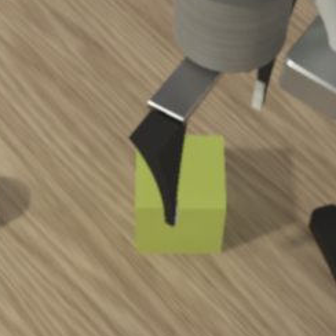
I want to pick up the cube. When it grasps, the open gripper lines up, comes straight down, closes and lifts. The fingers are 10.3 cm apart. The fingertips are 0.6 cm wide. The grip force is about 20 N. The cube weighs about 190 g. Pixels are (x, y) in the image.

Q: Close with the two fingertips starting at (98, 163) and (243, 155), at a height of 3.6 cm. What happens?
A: It's held firmly, and lifts cleanly.
